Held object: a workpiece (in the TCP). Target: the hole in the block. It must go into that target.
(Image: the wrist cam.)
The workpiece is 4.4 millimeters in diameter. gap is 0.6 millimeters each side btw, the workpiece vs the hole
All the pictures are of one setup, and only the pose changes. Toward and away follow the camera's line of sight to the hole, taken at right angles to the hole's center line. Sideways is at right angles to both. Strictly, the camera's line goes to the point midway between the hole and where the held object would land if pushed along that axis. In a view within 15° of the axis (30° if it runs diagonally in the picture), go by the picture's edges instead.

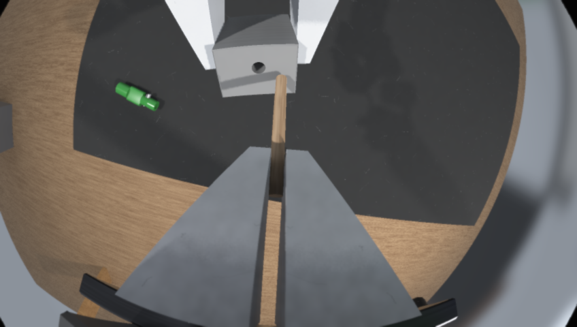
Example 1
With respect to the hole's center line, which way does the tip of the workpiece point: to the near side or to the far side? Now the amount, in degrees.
near side, 10°

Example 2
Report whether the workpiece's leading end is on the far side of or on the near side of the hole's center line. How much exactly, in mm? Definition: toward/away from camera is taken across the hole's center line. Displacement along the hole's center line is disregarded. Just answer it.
far side, 4.3 mm

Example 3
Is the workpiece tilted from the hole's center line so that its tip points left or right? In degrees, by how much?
right, 6°

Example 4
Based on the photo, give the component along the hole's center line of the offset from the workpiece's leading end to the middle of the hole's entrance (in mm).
2.4 mm

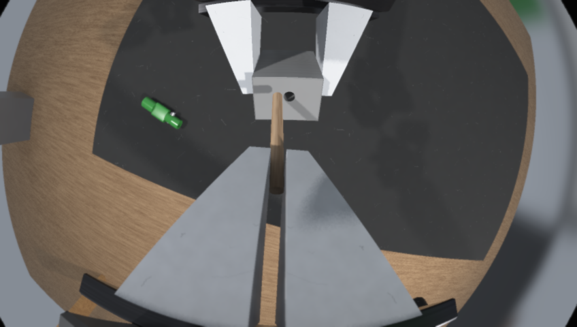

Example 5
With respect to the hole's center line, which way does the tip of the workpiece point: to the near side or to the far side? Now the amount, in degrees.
near side, 4°

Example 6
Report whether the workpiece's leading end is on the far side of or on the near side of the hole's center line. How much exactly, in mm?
near side, 3.5 mm

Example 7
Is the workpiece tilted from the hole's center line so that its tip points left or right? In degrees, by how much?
left, 2°

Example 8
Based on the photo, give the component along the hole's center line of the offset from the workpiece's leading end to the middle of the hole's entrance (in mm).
6.3 mm

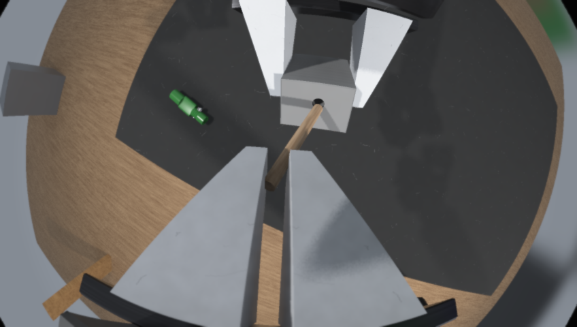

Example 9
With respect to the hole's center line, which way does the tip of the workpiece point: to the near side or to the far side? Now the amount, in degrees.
far side, 1°

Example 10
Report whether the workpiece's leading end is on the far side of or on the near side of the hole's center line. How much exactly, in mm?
far side, 1.3 mm

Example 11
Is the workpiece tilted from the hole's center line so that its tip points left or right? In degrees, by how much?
right, 14°

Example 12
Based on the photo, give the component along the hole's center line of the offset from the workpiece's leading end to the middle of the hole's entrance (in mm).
2.1 mm

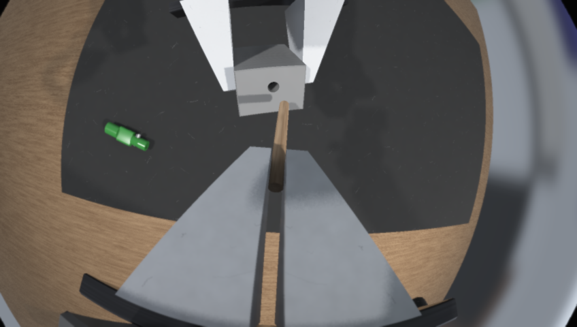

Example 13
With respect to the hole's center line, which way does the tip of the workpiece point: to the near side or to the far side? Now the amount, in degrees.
far side, 8°

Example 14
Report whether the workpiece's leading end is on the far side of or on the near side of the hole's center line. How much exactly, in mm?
far side, 6.8 mm

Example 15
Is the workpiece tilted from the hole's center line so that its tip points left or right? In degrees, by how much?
right, 14°

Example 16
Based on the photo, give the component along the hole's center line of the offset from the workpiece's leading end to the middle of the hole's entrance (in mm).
7.5 mm
